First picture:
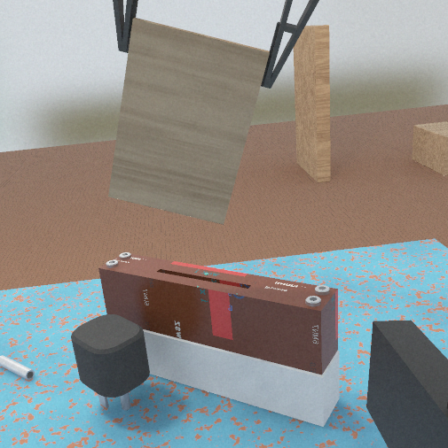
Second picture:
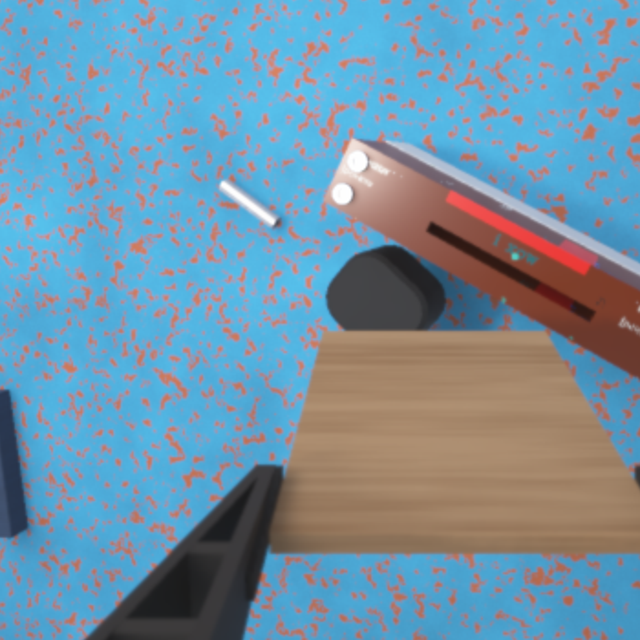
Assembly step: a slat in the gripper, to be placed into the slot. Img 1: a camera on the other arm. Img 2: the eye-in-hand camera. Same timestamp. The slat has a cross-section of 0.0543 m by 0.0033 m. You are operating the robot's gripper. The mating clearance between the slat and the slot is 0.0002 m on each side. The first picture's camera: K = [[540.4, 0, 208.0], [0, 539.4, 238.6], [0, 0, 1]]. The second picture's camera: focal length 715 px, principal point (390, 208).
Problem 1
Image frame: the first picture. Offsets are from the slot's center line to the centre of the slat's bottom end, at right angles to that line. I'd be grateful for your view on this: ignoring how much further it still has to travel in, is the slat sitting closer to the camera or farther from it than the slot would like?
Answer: closer
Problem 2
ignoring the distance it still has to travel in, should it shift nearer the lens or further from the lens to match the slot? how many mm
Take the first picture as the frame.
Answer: further from the lens, 9.7 mm
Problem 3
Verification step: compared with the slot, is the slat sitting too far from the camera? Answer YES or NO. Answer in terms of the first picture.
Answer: NO
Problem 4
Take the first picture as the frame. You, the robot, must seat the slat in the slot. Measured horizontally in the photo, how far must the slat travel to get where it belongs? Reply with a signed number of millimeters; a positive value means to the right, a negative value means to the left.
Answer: +13.0 mm
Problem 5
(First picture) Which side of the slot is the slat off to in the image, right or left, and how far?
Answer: Left, 13.0 mm
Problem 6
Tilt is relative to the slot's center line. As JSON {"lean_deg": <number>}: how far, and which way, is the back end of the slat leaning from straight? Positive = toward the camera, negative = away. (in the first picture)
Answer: {"lean_deg": 11.0}
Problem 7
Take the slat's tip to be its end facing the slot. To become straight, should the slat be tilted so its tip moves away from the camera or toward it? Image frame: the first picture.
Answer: It should be tilted so its tip moves toward the camera.
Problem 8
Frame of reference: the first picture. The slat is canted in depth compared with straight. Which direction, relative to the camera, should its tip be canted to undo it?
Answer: Toward the camera
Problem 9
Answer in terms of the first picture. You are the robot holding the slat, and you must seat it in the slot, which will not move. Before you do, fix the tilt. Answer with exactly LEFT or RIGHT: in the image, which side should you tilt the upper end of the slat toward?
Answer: LEFT
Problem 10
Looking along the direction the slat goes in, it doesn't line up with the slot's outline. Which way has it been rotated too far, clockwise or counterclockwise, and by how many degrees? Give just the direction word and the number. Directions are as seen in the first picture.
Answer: counterclockwise 25.7
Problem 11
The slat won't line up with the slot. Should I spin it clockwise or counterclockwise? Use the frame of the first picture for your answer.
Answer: Spin it 25.7° clockwise.
